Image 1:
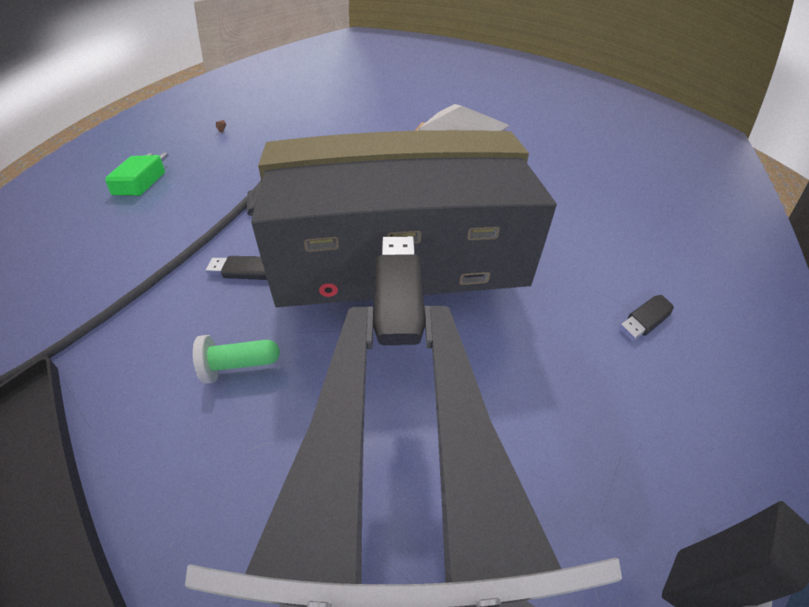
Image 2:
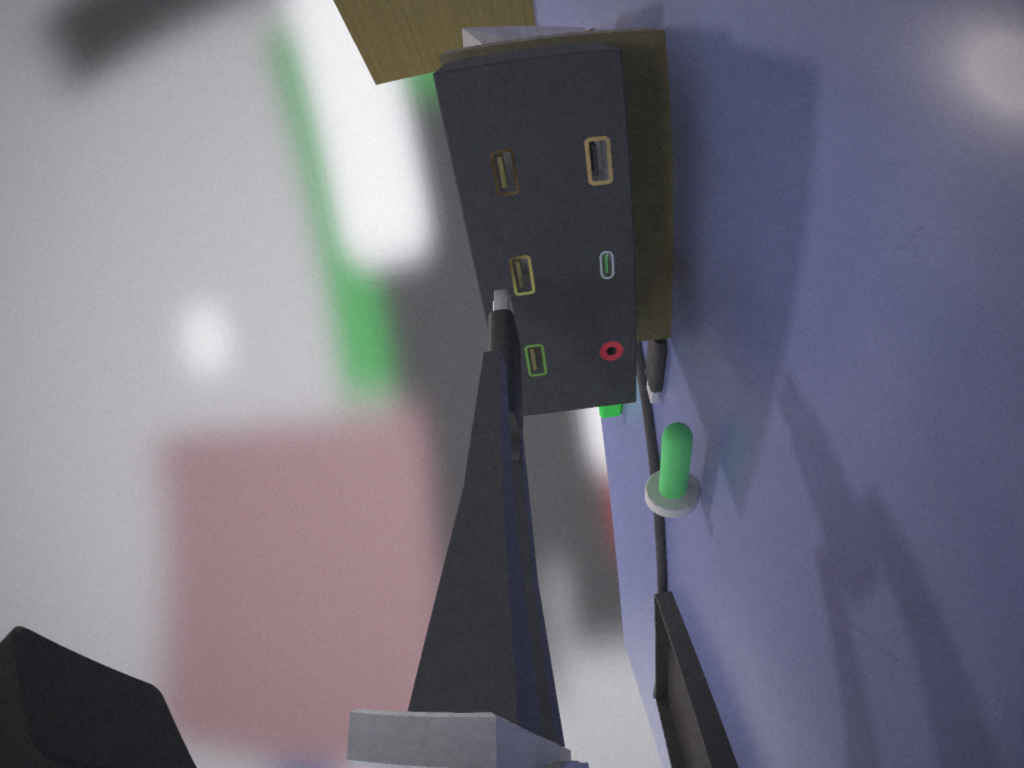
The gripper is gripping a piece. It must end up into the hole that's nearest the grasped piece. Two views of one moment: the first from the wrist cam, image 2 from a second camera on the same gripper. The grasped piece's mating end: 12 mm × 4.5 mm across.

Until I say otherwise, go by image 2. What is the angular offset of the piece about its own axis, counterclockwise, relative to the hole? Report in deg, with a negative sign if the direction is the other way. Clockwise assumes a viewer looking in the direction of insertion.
1

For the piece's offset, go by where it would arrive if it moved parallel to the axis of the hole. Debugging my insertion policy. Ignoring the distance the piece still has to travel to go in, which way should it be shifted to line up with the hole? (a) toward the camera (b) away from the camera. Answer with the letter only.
a

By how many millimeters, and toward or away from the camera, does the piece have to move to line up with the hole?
5 mm toward the camera.

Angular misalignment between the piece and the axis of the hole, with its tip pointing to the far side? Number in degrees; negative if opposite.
-7

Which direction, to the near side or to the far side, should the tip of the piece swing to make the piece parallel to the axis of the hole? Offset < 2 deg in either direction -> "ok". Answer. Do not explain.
Far side

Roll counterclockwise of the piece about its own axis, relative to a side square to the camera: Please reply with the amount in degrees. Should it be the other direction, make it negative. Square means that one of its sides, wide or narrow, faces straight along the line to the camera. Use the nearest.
10

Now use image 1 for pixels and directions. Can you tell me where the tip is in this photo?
(398, 241)

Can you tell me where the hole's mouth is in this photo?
(404, 237)

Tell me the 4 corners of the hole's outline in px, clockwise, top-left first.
(389, 234), (419, 232), (418, 241), (389, 243)

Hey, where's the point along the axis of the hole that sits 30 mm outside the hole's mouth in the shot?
(415, 288)

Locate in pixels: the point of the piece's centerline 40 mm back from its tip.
(399, 318)

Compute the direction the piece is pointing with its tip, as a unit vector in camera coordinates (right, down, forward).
[-0.02, -0.73, 0.68]

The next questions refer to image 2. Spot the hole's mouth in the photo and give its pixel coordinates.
(522, 275)

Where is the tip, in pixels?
(504, 304)

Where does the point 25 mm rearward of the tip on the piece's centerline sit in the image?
(505, 360)

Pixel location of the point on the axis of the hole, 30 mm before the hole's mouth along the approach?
(525, 327)

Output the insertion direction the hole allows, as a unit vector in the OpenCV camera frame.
[-0.01, -0.65, 0.76]

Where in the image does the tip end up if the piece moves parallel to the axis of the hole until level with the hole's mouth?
(504, 288)

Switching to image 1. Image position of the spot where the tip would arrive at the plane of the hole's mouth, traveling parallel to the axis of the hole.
(395, 226)

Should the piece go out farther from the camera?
Yes

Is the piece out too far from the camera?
No
